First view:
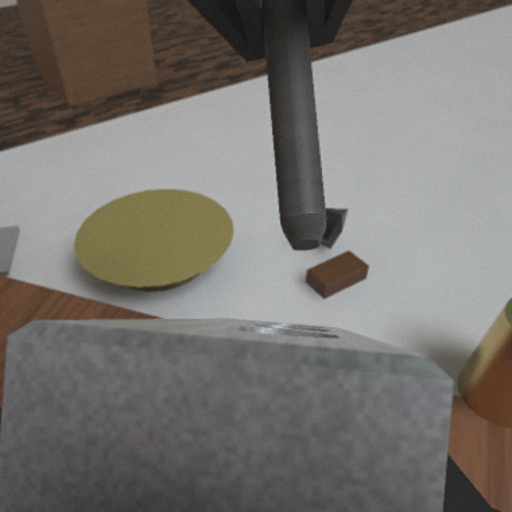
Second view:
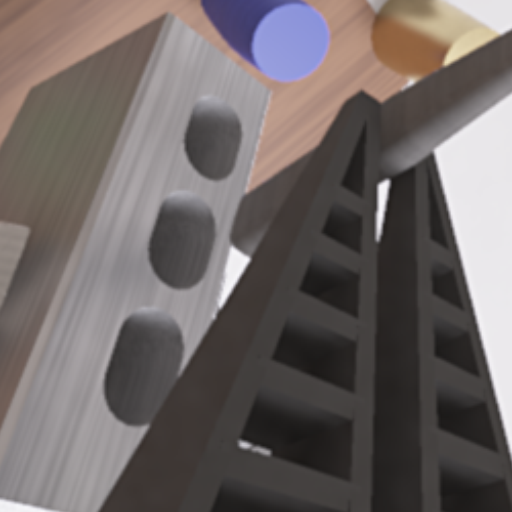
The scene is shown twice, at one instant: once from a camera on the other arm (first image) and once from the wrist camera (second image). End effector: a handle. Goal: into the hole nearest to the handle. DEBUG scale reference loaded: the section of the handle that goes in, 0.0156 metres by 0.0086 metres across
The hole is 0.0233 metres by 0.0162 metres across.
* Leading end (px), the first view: (305, 245)
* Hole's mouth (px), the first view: (287, 327)
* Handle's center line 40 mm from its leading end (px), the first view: (287, 52)
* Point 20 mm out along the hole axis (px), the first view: (295, 227)
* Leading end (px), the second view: (241, 231)
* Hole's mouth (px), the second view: (183, 238)
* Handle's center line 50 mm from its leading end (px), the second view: (403, 128)
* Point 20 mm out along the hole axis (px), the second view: (248, 215)
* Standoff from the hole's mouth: 16 mm
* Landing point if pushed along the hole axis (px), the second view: (190, 249)
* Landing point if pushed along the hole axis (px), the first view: (298, 328)
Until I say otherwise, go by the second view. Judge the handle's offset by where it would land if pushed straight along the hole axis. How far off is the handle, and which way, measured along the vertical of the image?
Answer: 3 mm toward the bottom
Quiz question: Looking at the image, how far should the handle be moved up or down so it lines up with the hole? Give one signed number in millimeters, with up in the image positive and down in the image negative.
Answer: +3 mm
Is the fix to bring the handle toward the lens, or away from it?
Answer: Toward the lens, 1 mm.
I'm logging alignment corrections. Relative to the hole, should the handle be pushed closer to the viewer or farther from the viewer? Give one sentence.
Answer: It should be pushed closer to the viewer.
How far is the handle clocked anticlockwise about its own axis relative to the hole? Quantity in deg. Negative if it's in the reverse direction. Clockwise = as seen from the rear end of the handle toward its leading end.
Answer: -2
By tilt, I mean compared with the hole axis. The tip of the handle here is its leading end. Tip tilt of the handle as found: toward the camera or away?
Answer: As found, the tip is tilted 5° away from the camera.
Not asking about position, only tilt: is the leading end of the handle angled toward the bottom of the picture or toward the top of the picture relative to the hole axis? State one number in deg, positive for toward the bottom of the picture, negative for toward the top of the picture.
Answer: 9
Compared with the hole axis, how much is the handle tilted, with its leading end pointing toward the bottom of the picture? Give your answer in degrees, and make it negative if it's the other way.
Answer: 9
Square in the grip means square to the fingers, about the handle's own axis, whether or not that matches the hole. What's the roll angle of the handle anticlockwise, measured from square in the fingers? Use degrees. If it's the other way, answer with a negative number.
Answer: 1
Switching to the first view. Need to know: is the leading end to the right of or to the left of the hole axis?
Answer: Right
